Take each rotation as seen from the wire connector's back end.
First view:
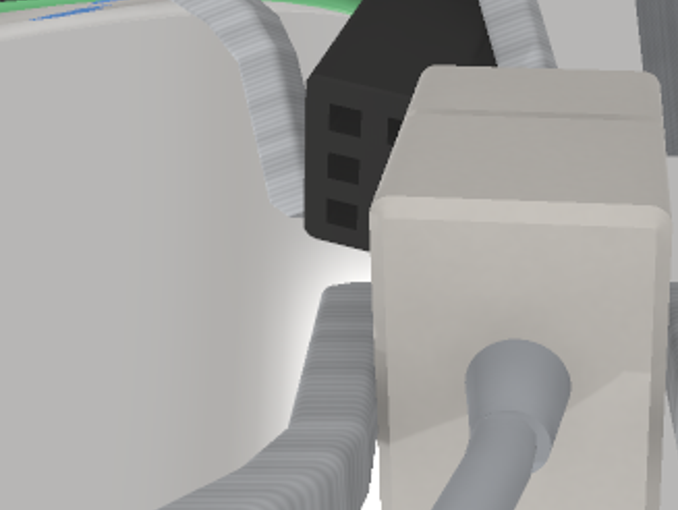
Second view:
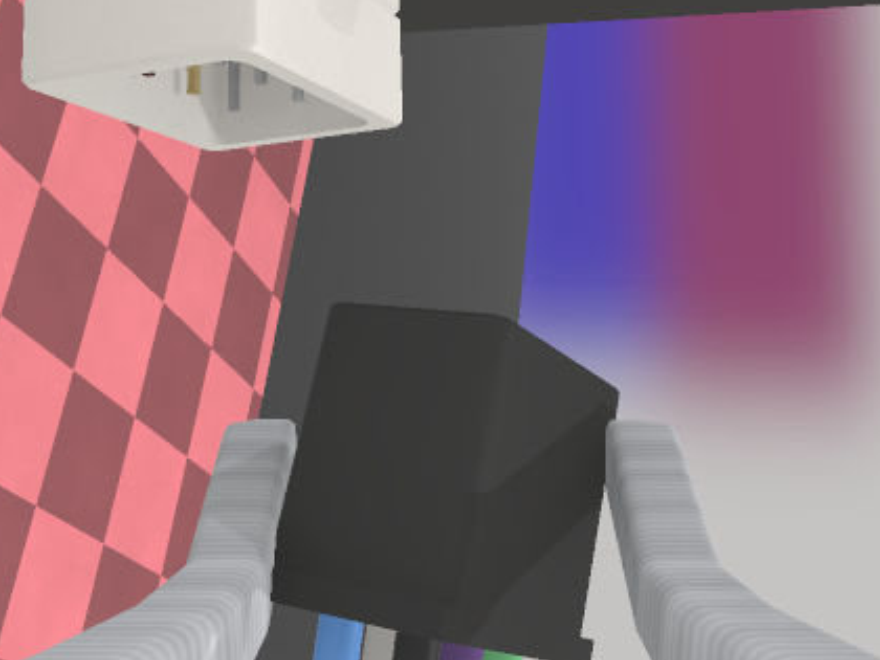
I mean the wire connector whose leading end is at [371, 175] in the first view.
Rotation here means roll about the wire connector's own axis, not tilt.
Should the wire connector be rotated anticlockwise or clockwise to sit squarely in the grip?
clockwise
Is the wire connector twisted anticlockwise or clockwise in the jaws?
anticlockwise
